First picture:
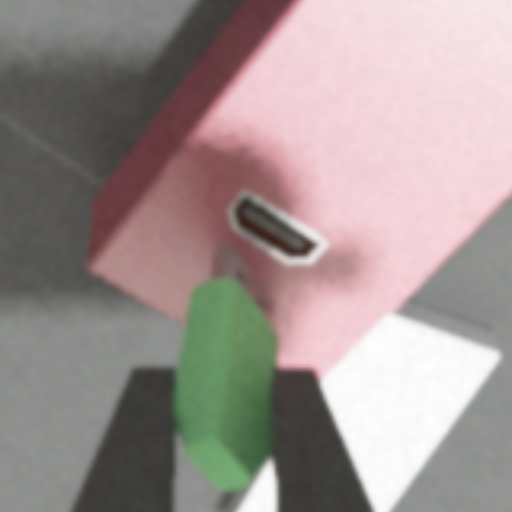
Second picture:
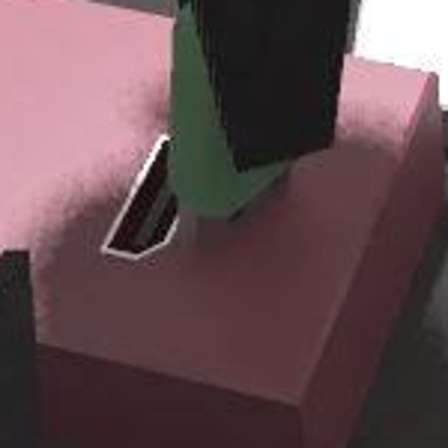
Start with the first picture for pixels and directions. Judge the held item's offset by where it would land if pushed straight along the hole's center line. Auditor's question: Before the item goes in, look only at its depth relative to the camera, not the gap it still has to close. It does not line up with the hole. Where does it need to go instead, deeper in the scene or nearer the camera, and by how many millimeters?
Nearer the camera, 7 mm
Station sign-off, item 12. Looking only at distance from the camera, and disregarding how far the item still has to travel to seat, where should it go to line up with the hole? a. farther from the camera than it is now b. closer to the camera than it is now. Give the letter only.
b
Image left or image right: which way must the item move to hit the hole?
Image right
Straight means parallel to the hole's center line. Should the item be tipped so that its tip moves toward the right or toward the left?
Its tip should move toward the left.
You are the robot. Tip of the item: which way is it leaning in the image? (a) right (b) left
a
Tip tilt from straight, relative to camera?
7° toward the camera.
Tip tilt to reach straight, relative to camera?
7° away from the camera.
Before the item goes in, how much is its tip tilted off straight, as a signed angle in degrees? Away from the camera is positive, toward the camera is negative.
-7°
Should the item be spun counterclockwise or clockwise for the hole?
Counterclockwise
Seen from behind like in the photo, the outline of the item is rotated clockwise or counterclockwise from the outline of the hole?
clockwise
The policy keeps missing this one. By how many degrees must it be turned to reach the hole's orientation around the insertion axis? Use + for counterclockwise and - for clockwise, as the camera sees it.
22°
